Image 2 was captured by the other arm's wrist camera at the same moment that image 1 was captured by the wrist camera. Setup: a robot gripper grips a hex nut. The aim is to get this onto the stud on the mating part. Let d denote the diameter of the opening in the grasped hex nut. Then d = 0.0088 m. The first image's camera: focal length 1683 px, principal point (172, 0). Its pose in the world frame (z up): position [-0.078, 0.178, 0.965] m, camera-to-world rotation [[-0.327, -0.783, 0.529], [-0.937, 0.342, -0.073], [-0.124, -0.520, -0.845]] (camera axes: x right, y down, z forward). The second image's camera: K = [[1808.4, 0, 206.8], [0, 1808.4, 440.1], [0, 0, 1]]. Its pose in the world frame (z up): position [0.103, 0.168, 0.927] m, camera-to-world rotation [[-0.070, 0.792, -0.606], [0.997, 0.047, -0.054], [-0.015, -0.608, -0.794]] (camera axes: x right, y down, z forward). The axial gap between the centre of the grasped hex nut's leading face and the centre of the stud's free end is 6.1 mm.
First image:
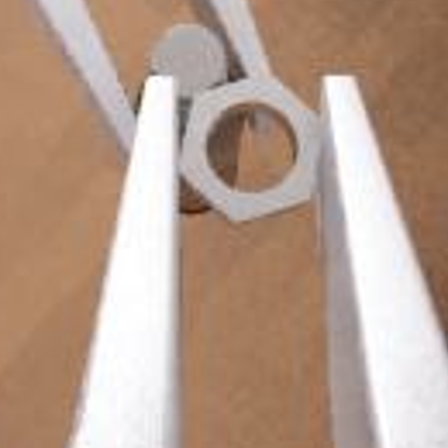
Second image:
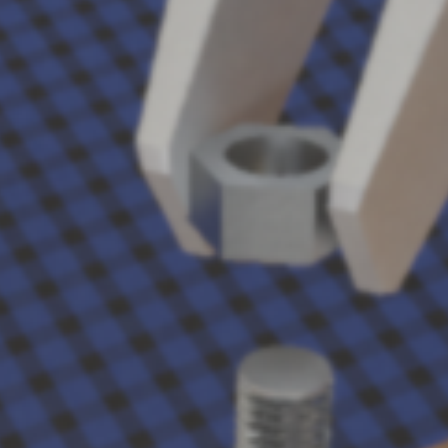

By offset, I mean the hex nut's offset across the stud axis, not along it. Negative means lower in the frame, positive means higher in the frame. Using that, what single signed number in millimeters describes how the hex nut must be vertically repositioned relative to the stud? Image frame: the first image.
+11.0 mm
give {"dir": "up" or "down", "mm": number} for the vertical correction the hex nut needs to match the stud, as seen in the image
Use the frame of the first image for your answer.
{"dir": "up", "mm": 11.0}
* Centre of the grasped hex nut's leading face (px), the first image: (248, 155)
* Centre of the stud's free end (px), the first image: (189, 59)
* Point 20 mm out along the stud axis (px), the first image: (189, 14)
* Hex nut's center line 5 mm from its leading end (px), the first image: (250, 149)
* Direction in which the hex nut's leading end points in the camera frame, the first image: [0.00, 0.21, 0.98]
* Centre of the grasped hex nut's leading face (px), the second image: (273, 230)
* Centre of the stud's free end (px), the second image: (285, 369)
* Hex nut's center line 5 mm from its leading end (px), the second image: (275, 175)
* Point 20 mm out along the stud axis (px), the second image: (294, 140)
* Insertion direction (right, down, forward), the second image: [-0.01, 0.83, 0.56]
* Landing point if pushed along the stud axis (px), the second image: (271, 293)
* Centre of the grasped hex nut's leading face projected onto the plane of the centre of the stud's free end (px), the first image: (246, 164)
